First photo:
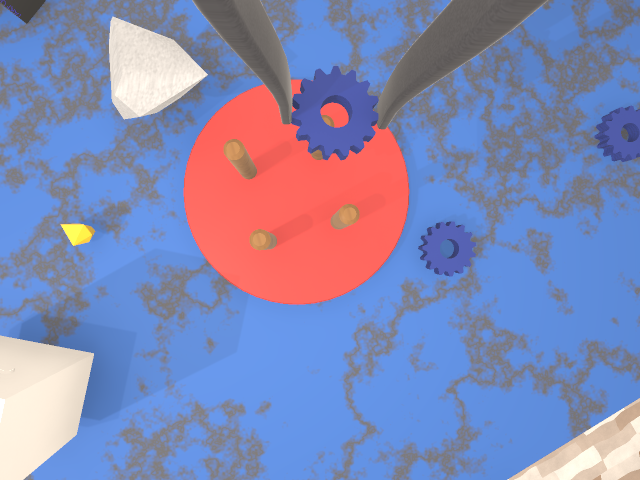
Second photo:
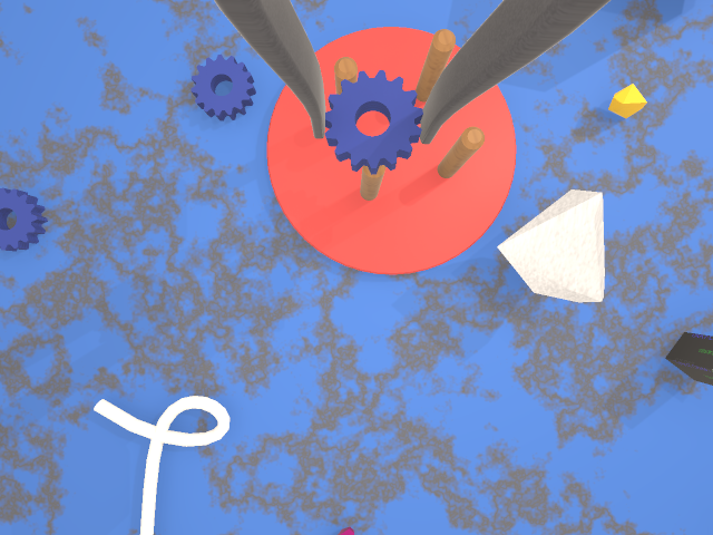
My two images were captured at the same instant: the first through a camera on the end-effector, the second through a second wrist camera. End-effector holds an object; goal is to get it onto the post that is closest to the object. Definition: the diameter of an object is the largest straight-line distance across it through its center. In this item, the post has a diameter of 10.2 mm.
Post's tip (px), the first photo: x=324, y=123
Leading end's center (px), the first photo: x=333, y=118
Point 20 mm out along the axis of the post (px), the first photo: x=327, y=106
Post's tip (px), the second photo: x=374, y=164
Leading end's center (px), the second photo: x=372, y=127
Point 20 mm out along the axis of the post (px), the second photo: x=377, y=148
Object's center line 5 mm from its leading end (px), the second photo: x=372, y=121
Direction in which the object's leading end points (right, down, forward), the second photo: [0.06, 0.04, 1.00]
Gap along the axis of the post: 23.9 mm
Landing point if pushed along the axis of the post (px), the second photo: x=369, y=150
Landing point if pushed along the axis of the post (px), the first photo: x=328, y=137
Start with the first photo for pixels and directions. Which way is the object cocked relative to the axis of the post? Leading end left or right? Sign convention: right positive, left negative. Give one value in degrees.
-4
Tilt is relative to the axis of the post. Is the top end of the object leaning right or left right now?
Right
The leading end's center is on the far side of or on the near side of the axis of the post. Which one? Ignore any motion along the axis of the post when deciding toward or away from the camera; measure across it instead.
Near side
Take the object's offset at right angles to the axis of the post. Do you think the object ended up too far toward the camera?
Yes
